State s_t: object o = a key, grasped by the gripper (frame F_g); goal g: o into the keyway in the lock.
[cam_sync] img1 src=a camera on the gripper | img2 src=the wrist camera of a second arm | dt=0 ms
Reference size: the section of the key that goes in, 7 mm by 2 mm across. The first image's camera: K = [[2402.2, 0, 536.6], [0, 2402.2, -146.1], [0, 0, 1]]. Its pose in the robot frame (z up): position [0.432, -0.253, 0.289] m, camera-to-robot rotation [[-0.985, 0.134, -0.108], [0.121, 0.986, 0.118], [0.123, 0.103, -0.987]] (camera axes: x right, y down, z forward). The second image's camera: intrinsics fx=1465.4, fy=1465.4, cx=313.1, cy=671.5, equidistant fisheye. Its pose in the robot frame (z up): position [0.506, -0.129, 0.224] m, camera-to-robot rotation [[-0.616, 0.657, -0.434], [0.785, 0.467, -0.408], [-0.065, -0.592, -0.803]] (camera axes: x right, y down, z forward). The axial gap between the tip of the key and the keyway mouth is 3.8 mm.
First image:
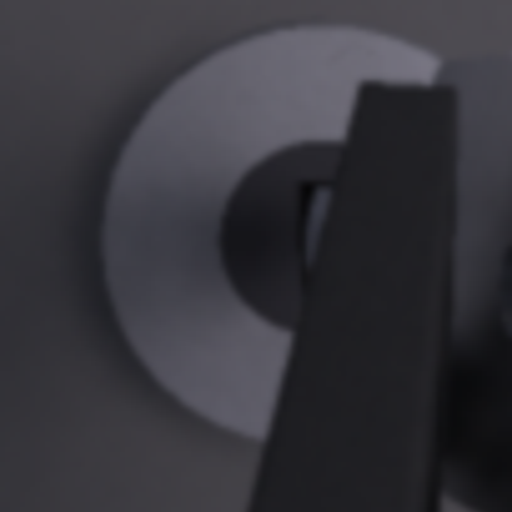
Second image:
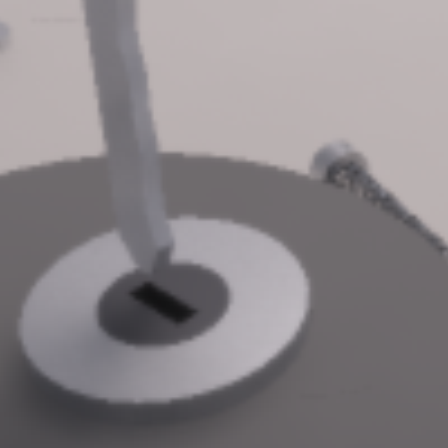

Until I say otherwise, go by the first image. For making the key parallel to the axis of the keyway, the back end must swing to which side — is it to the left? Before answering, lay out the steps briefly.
Tip at (322, 244)
30 mm back along its center line: (440, 268)
If it were straight, that would be at (342, 399)
The difference has a component of 100.0 px to the right
At about 19.63 px/mm, that's 100.0 / 19.63 = 5.1 mm
Its back end leans asin(5.1 / 30) = 10° that way, so its tip points to the left
Answer: yes
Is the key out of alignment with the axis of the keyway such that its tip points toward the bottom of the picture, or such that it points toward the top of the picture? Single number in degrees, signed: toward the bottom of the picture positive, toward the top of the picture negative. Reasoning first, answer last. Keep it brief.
Tip at (322, 244)
30 mm back along its center line: (440, 268)
If it were straight, that would be at (342, 399)
The difference has a component of 120.7 px toward the top of the picture
At about 19.11 px/mm, that's 120.7 / 19.11 = 6.3 mm
Its back end leans asin(6.3 / 30) = 12° that way, so its tip points toward the bottom of the picture
Answer: 12
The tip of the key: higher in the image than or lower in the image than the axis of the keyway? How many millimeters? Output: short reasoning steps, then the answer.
Tip at (322, 244), keyway at (320, 238)
Gap along the axis ≈ 3.8 mm
Pushed straight in, it lands at (320, 228)
Its miss has a component of 9.5 px toward the top of the picture
Scale that way ≈ 15.13 px/mm
Offset = 9.5 / 15.13 = 0.6 mm
Answer: higher, 0.6 mm
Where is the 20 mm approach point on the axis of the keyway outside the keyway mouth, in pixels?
(331, 330)
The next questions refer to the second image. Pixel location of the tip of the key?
(153, 269)
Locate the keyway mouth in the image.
(162, 303)
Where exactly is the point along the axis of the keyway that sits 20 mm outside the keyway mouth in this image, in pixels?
(132, 127)
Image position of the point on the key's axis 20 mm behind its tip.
(122, 65)
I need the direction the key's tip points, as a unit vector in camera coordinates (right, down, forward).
[0.09, 0.79, 0.61]
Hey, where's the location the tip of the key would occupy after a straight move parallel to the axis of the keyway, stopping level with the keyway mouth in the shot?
(158, 300)
